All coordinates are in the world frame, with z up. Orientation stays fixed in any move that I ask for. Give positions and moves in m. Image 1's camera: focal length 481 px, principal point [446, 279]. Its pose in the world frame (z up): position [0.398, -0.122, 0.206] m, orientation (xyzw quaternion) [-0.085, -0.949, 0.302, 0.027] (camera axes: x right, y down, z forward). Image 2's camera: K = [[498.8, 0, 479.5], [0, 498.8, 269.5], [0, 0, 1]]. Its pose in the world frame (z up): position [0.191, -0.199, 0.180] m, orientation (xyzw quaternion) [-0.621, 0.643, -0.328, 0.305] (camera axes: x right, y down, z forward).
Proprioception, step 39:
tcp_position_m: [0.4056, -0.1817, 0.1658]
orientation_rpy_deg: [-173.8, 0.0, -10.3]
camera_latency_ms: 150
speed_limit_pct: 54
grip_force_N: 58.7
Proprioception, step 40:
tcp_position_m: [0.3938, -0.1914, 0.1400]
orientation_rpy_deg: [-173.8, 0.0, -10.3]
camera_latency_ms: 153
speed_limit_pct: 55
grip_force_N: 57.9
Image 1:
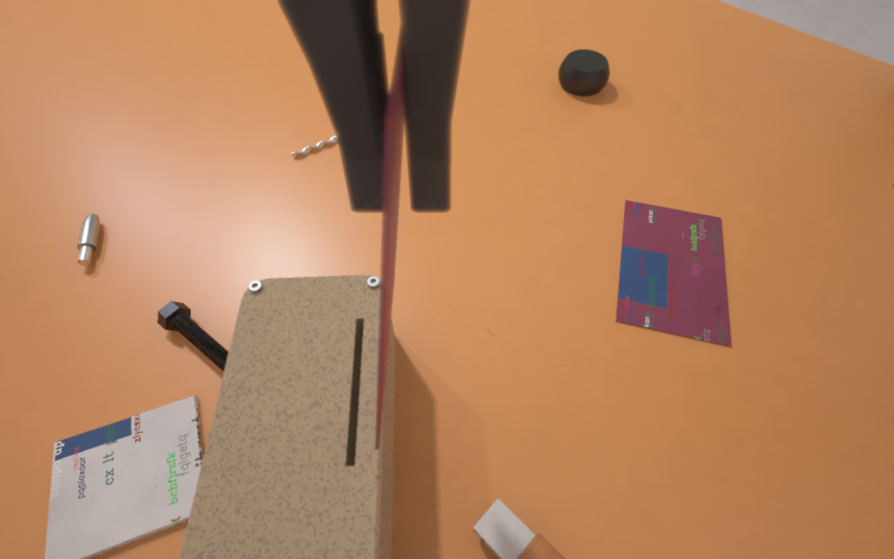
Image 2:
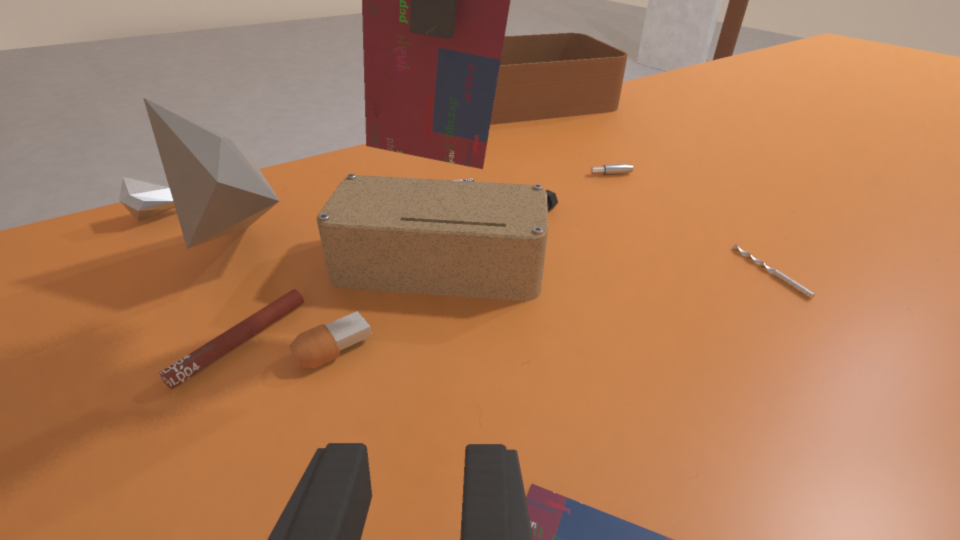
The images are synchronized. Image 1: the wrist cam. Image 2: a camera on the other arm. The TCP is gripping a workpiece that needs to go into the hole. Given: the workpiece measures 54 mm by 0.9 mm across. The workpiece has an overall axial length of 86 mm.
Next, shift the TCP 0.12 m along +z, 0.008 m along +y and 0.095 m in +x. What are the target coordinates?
[0.4888, -0.1834, 0.2600]
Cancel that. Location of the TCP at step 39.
[0.4056, -0.1817, 0.1658]
